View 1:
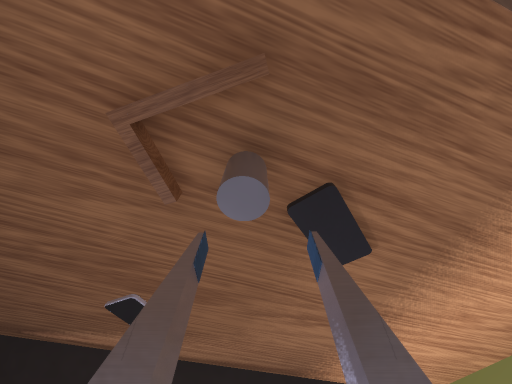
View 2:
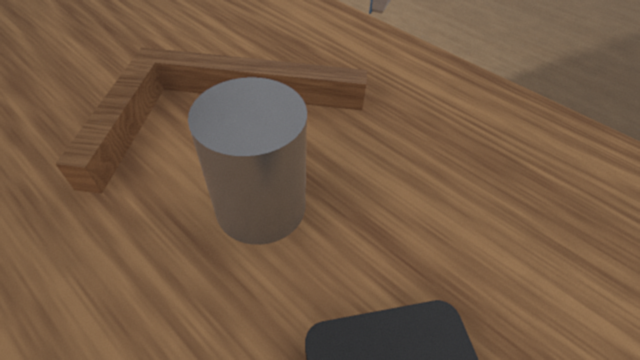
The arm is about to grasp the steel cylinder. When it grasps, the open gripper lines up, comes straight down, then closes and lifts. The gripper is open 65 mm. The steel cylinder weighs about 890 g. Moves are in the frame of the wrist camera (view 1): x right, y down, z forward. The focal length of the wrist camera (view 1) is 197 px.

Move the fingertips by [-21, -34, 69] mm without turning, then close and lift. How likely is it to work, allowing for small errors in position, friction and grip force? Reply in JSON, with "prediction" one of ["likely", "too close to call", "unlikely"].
{"prediction": "too close to call"}

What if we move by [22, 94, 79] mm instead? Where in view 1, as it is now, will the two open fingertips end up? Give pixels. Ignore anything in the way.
[246, 312] and [309, 311]
